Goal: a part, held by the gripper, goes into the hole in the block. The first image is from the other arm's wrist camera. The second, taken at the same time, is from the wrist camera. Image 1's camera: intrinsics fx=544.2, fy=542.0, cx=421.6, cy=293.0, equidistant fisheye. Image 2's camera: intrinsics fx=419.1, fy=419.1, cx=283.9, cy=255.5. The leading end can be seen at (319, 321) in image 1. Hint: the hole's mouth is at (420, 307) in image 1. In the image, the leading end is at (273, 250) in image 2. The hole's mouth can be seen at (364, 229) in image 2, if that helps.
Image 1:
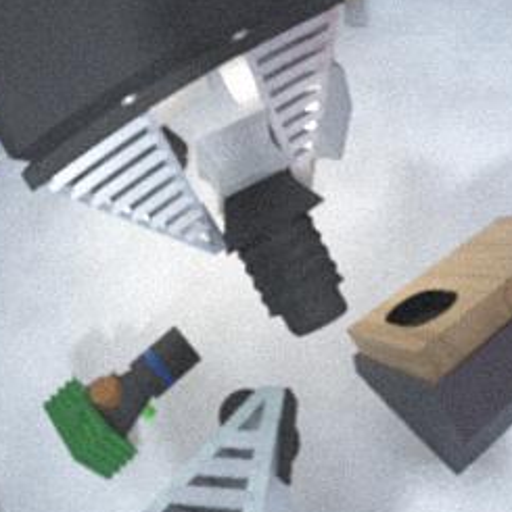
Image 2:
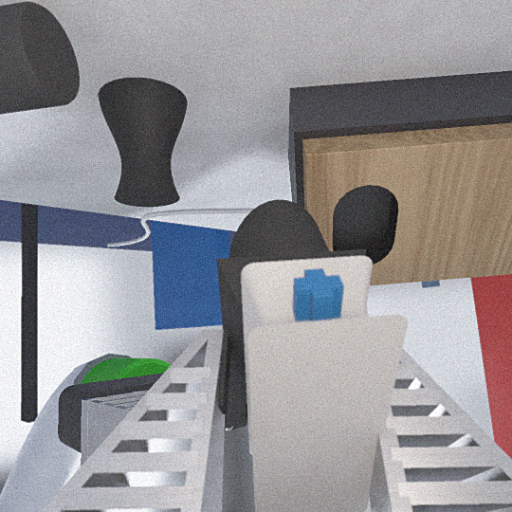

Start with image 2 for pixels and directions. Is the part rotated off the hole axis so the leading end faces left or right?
left
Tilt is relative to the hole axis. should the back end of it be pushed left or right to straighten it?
left
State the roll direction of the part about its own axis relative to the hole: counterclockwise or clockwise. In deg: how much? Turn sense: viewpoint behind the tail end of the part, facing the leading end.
clockwise, 5°
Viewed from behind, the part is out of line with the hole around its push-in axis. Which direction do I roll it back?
Counterclockwise
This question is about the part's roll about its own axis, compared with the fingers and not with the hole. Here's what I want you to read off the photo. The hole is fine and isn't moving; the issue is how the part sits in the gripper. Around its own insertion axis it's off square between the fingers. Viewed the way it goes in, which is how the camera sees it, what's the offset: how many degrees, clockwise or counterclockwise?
2 degrees clockwise
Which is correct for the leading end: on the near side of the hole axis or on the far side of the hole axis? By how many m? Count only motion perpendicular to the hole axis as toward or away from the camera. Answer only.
near side, 0.0106 m
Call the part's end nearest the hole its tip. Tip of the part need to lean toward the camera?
Yes
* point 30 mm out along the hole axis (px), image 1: (376, 229)
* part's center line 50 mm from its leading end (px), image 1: (245, 180)
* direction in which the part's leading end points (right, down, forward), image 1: [0.44, 0.88, 0.19]
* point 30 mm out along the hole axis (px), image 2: (387, 292)
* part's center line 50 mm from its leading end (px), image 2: (305, 383)
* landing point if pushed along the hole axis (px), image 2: (271, 222)
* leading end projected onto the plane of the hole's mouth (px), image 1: (342, 358)
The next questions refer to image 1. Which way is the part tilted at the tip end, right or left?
Left
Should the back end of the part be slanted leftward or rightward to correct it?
It should be slanted leftward.
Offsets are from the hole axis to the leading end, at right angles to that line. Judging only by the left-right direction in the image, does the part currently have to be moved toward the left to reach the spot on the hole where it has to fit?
No
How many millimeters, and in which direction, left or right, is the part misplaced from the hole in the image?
30.4 mm, left
